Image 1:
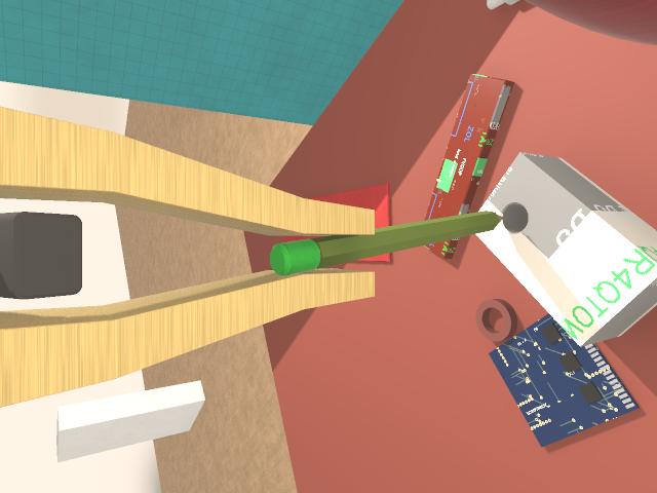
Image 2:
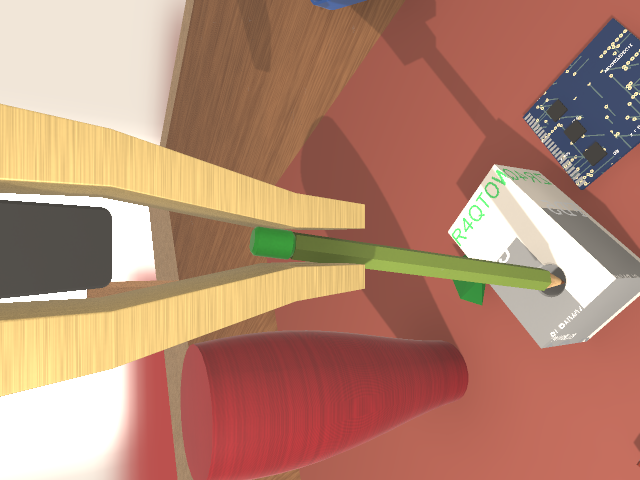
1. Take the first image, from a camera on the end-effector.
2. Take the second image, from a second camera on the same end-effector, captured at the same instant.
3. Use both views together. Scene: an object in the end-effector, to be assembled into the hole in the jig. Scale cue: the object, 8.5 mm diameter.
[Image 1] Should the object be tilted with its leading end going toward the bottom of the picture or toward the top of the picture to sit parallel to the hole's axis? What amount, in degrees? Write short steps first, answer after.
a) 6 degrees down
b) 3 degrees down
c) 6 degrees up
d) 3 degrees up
Leading end at (501, 217)
50 mm back along its center line: (434, 230)
If it were straight, that would be at (416, 216)
The difference has a component of 13.8 px toward the bottom of the picture
At about 2.77 px/mm, that's 13.8 / 2.77 = 5.0 mm
Its back end leans asin(5.0 / 50) = 6° that way, so its leading end points toward the top of the picture
=> a

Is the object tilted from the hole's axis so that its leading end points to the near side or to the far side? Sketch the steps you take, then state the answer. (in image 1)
Leading end at (501, 217)
50 mm back along its center line: (434, 230)
If it were straight, that would be at (416, 216)
The difference has a component of 16.5 px to the near side
At about 2.0 px/mm, that's 16.5 / 2.0 = 8.2 mm
Its back end leans asin(8.2 / 50) = 9° that way, so its leading end points to the far side
=> far side

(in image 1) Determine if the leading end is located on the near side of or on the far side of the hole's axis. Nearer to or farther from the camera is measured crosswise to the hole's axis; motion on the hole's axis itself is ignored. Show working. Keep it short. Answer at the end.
Image 1: leading end at (501, 217), hole at (514, 218)
Image 2: leading end at (563, 282), hole at (549, 279)
Let g be the gap along the axis, d the offset away from image 1's camera, and s the offset downward in image 1
s ≈ -0.1 mm
In image 1 it looks 4.8 mm out along the axis: 0.57 g + 0.82 d = 4.8
In image 2 it looks -4.6 mm out along the axis: 0.55 g - 0.82 d - 0.15 s = -4.6
Solving: g = 0.2 mm, d = 5.7 mm
=> far side
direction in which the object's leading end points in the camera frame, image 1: [0.74, -0.13, 0.66]
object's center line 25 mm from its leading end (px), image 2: (511, 275)
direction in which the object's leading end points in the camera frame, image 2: [0.93, 0.13, 0.34]
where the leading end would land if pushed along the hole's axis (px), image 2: (564, 282)
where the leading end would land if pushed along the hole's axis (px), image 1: (502, 217)

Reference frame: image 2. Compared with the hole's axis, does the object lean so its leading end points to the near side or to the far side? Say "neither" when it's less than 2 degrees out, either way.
near side

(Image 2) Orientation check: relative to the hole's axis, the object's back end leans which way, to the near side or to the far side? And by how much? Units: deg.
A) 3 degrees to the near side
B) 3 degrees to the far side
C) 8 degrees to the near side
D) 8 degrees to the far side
D
